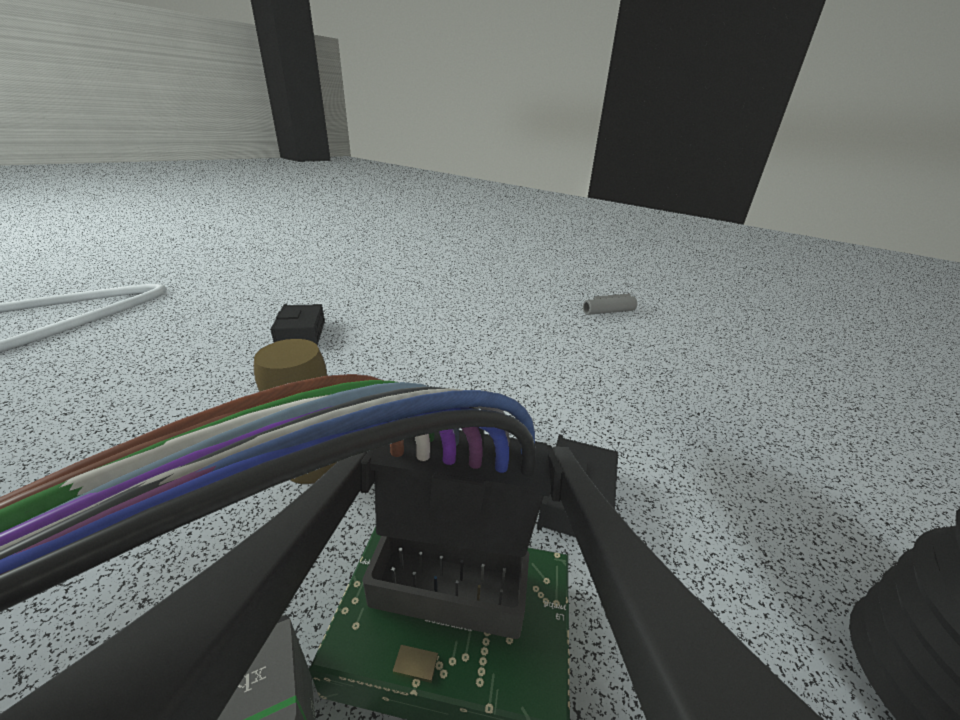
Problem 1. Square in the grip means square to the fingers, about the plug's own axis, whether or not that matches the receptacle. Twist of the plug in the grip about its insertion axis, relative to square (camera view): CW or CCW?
CW

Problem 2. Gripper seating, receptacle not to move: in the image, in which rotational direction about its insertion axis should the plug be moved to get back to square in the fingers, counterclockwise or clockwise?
Counterclockwise

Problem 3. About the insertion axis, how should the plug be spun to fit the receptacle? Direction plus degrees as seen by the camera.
CW 5°

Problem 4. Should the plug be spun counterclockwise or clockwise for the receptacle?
Clockwise

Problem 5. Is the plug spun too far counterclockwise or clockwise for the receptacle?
Counterclockwise

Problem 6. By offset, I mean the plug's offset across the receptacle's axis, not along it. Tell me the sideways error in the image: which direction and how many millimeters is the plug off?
Right, 1.3 mm

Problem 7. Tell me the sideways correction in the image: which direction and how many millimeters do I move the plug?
Left, 1.3 mm

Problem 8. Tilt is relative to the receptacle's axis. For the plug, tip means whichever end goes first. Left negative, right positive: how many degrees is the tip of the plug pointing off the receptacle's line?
-4°

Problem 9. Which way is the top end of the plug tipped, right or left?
It's tipped right.

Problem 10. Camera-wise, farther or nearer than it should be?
Farther

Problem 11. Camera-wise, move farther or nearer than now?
Nearer

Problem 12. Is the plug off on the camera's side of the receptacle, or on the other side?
the other side
